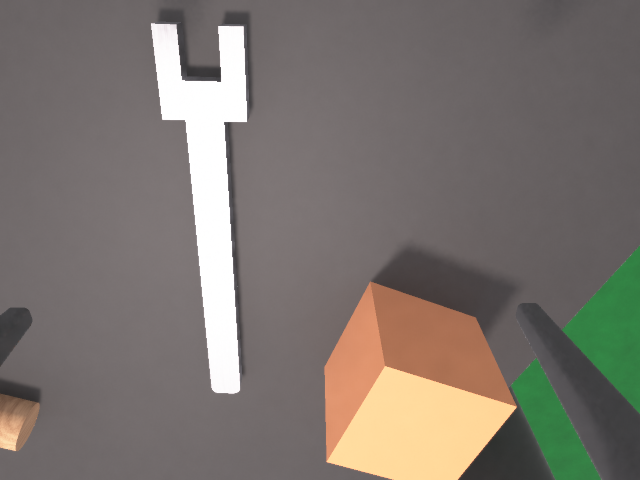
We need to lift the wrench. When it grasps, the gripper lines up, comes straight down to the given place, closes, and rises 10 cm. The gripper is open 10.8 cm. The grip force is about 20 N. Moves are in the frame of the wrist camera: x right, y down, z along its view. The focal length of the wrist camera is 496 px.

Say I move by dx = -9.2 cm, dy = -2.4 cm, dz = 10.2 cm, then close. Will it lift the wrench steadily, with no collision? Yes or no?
No

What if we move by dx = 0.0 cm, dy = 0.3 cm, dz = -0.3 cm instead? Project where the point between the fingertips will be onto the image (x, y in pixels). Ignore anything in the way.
[272, 328]

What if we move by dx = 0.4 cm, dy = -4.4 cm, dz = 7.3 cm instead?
[304, 165]
